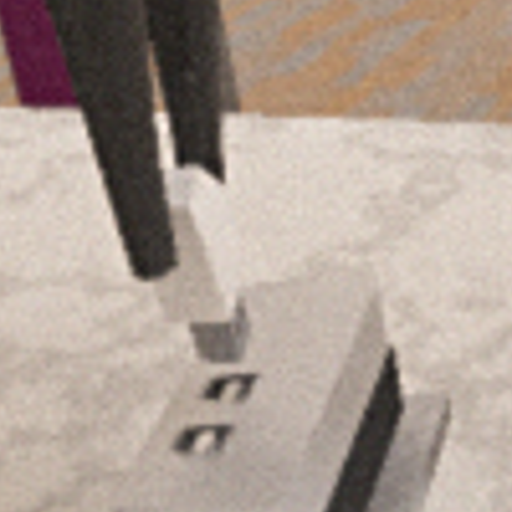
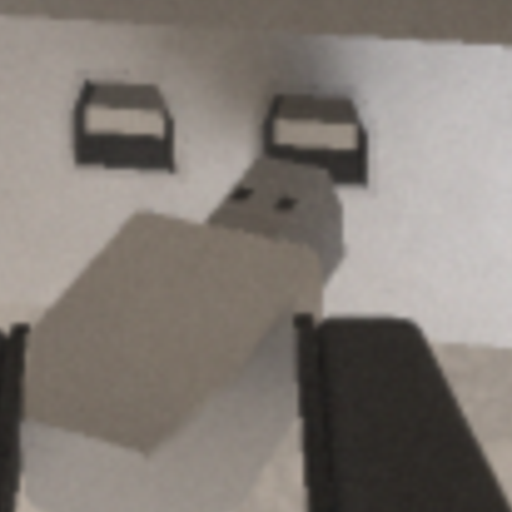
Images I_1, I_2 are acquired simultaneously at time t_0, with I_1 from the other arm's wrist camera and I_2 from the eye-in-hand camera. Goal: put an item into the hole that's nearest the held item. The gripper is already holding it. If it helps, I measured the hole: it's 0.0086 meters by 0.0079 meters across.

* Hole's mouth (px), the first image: (229, 387)
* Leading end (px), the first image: (225, 347)
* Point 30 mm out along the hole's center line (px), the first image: (193, 221)
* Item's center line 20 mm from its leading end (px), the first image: (194, 254)
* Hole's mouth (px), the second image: (314, 139)
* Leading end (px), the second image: (295, 202)
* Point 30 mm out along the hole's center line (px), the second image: (258, 371)
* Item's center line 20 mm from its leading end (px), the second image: (179, 356)
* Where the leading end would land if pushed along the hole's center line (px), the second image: (308, 150)
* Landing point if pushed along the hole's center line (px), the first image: (234, 389)

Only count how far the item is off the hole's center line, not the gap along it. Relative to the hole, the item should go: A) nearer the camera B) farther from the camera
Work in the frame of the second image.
A

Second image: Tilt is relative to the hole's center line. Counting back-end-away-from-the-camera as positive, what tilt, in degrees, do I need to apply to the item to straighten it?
-5 degrees

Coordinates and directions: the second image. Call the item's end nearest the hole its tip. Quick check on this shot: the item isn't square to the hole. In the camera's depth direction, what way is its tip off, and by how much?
Toward the camera, 5°

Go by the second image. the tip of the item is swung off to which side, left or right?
right

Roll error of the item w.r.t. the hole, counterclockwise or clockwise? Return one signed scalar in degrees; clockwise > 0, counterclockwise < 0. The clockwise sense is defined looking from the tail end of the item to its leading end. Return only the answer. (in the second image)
-1

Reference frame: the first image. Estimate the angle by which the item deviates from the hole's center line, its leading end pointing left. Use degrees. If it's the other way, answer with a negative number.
-4

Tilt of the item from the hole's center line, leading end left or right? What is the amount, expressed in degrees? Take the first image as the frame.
4° right
